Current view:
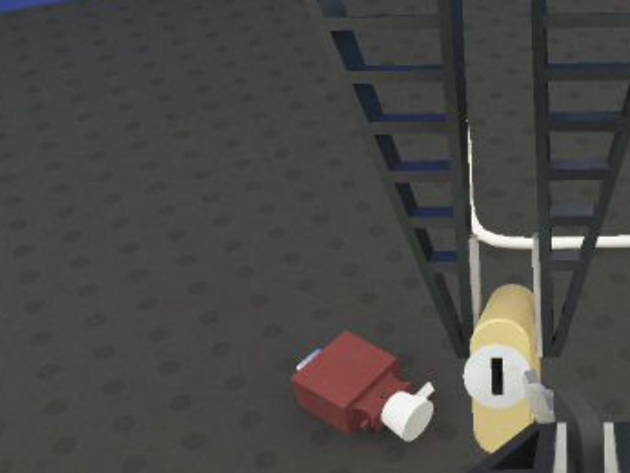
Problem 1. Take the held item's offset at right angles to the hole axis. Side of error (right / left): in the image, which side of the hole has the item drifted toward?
Right
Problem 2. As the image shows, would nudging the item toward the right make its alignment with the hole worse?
Yes
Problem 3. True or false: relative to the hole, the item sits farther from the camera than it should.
False
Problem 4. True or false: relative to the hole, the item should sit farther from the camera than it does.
True
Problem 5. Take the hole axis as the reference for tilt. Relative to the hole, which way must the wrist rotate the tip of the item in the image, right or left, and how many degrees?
Right, 14 degrees
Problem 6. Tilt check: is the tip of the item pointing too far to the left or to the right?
left
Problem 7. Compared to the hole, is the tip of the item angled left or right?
Left.
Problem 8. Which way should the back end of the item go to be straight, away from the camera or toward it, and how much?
Away from the camera, 4 degrees.
